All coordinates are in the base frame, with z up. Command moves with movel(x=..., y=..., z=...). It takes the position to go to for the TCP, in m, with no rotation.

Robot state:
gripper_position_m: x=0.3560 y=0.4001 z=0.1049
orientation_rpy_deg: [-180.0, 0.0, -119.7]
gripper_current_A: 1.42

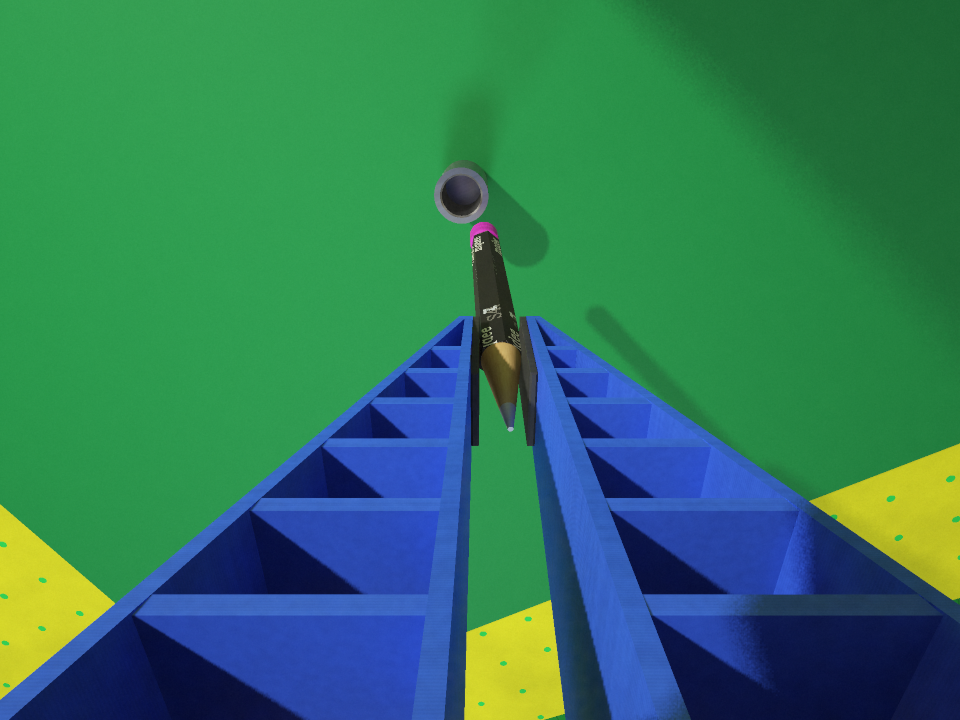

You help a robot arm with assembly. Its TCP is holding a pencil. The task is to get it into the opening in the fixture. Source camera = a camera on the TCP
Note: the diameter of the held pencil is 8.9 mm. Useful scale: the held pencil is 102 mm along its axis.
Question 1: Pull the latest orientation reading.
[-180.0, 0.0, -119.7]
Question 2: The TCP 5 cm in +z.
movel(x=0.3560, y=0.4001, z=0.1549)
